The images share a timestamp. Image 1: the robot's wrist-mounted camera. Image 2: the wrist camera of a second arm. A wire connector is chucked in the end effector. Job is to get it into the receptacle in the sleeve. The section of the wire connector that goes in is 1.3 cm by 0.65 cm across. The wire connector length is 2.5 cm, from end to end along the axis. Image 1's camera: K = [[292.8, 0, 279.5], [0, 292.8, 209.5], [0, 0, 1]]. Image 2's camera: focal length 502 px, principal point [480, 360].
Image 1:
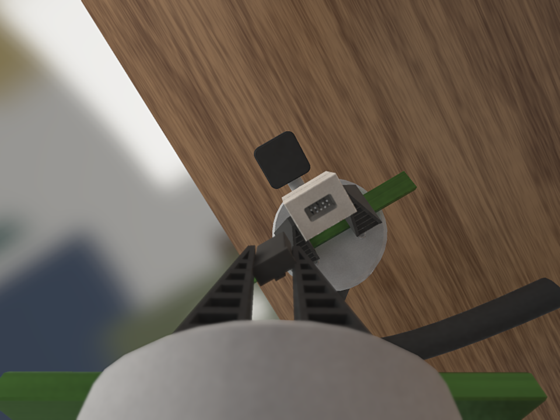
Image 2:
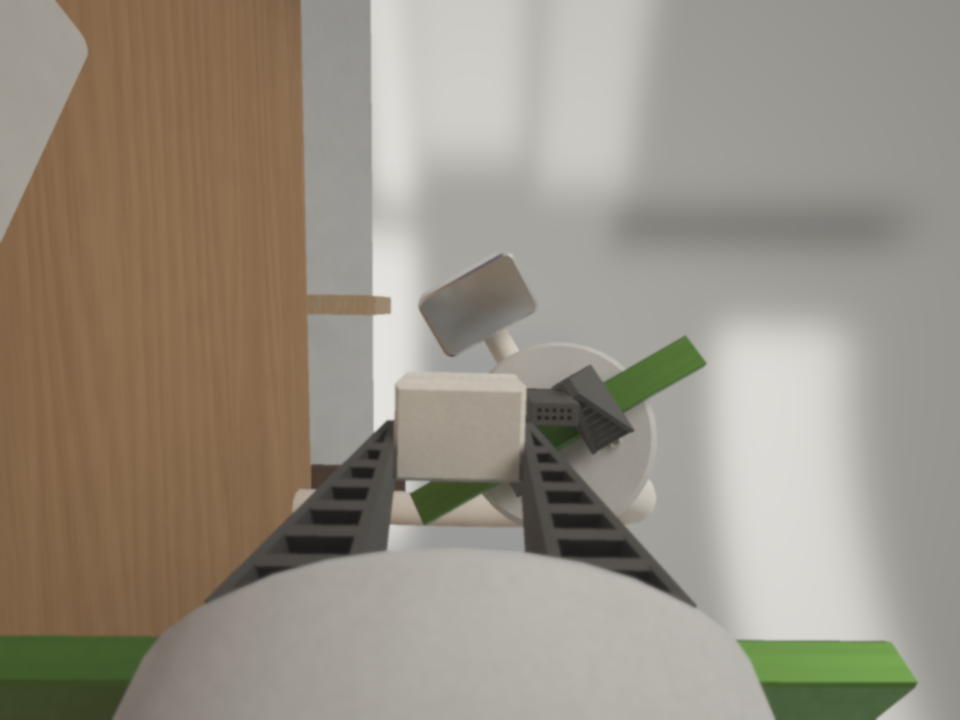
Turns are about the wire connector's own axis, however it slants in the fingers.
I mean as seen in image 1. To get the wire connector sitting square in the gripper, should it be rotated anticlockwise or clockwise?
Clockwise
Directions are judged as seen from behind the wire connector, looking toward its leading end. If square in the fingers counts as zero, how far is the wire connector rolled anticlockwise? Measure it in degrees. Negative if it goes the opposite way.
31
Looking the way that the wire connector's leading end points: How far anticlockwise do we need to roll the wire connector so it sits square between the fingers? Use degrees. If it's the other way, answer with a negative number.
-31
